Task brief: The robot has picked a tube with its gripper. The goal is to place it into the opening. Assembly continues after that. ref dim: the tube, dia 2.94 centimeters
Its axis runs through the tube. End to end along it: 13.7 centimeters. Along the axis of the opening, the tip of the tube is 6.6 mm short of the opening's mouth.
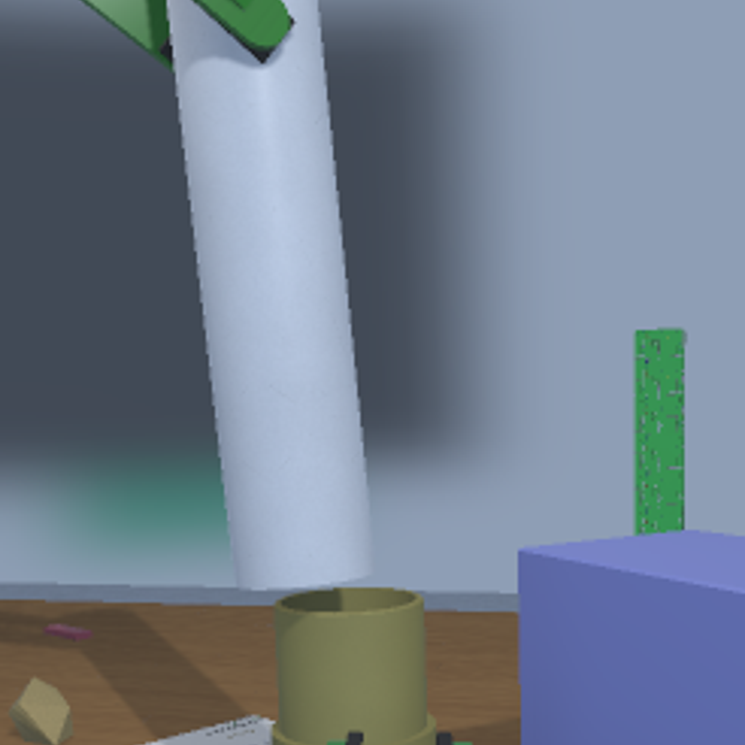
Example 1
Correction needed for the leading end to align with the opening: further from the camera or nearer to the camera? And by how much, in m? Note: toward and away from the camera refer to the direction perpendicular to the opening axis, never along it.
Hard to tell from this view: somewhere between 0.0050 m further and 0.0210 m further. I'd look again from closer, or from another side.
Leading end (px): (306, 578)
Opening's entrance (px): (348, 599)
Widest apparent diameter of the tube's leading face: 140 px
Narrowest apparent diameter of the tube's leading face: 16 px
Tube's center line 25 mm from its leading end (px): (292, 458)
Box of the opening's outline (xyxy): [280, 587, 416, 612]
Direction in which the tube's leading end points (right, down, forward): [0.10, 0.99, 0.12]
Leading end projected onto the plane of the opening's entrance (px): (307, 609)
